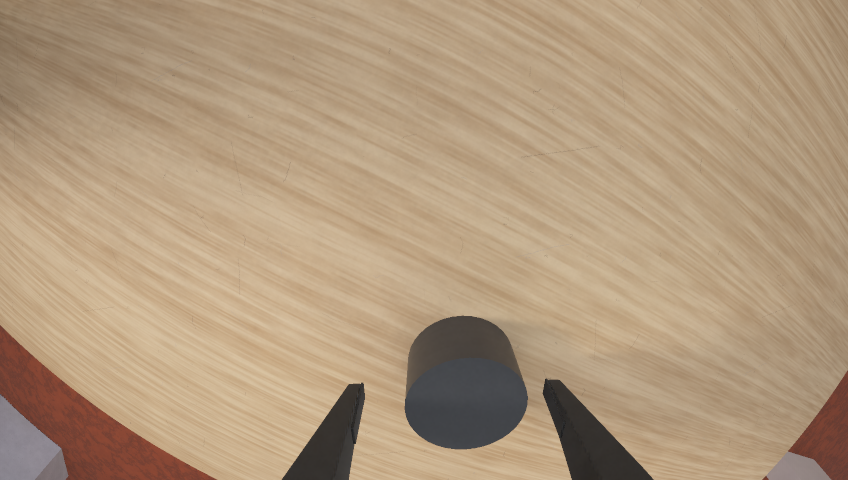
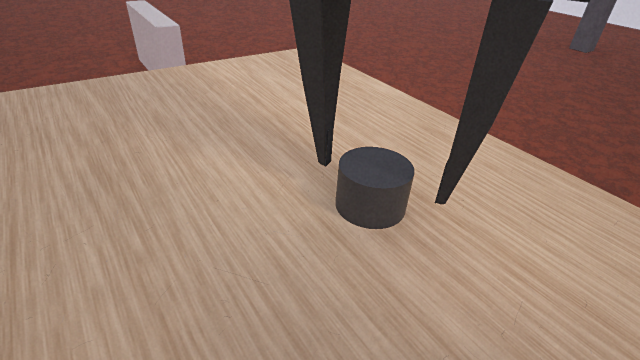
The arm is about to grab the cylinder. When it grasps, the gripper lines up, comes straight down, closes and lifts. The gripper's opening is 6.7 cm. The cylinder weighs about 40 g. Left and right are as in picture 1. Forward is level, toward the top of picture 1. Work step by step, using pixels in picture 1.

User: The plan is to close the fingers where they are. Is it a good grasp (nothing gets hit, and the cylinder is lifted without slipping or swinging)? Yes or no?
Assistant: Open fingertips: [364, 389] and [543, 386]
Their height above the table: 2.1 cm
Way in: clear.
The fingers overlap it by 0.9 cm from their tips.
Width at the pads: 4.3 cm
Once gripped, the pads press on it head-on.
Weight: about 40 g
Center of mass: [463, 383], 0.2 cm horizontally from the middle of where it's gripped
The pads can hold that.
Answer: Yes
